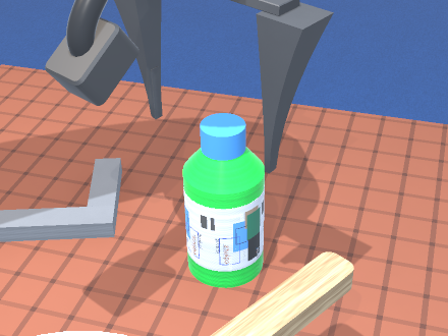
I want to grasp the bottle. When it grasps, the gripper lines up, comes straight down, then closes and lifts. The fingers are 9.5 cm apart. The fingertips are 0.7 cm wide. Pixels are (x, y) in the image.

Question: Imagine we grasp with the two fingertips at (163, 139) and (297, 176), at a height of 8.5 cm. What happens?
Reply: It's held firmly, and lifts cleanly.
